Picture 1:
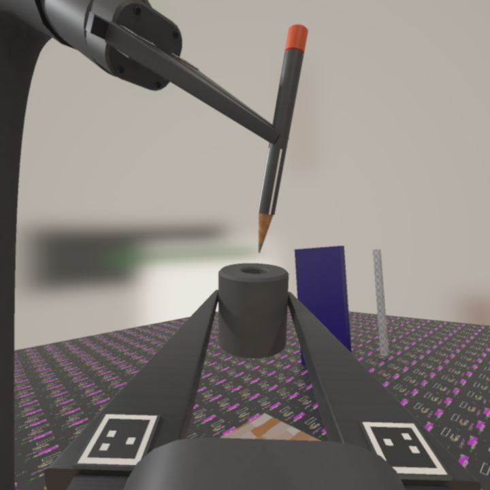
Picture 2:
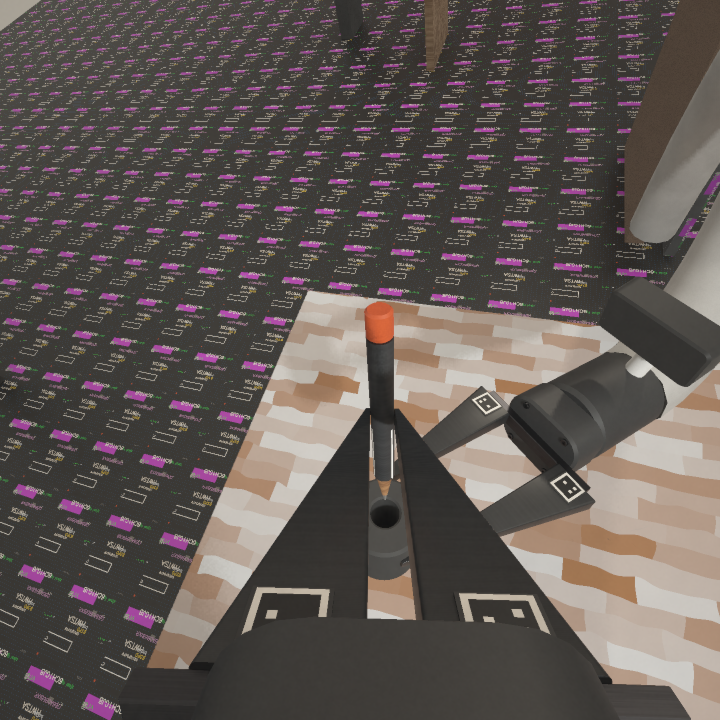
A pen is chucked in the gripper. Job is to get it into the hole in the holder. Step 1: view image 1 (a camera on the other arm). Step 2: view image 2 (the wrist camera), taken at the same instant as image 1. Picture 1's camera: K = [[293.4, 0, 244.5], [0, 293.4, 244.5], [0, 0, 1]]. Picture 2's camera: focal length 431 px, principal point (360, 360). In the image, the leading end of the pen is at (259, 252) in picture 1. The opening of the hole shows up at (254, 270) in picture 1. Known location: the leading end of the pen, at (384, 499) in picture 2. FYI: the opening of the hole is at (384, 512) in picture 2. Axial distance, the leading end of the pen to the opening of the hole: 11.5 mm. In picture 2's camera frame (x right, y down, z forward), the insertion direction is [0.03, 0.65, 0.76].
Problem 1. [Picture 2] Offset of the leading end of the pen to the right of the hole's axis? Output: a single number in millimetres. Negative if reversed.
0
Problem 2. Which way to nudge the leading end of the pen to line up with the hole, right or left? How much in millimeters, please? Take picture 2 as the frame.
0 mm
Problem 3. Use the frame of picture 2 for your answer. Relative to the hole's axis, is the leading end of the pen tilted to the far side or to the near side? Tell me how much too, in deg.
Near side, 9 degrees
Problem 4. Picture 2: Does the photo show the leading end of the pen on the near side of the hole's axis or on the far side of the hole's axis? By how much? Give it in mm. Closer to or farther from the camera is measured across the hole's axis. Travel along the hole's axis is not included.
Far side, 3 mm
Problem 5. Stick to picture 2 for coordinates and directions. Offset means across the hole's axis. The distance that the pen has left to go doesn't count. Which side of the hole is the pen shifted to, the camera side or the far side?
The far side, 3 mm.
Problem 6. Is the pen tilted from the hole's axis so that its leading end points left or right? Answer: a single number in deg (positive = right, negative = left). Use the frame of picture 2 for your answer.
2
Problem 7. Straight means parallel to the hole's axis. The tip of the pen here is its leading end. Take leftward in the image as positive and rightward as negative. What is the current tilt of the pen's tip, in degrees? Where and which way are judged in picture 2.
-2°
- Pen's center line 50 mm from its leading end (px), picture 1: (273, 171)
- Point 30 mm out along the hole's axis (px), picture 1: (255, 222)
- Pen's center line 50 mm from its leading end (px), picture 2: (383, 441)
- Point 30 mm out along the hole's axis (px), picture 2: (385, 490)
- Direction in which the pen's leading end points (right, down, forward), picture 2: [0.06, 0.76, 0.65]
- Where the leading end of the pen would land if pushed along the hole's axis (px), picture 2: (384, 507)
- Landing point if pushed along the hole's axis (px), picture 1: (258, 270)
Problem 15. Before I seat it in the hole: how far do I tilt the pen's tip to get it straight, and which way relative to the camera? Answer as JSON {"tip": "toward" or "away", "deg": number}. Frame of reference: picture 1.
{"tip": "toward", "deg": 3}
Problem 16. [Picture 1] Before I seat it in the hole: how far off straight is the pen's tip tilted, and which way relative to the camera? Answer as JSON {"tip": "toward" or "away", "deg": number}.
{"tip": "away", "deg": 3}
